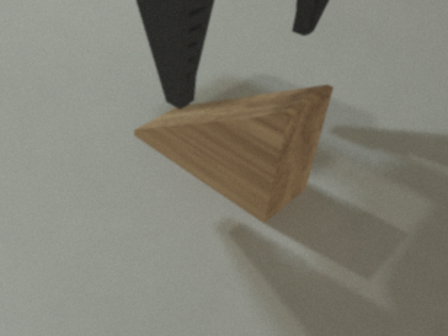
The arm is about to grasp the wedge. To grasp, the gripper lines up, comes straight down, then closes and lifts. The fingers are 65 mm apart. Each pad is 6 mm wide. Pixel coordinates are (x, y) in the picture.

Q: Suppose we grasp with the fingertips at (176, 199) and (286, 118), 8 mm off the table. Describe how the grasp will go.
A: It's held firmly, and lifts cleanly.
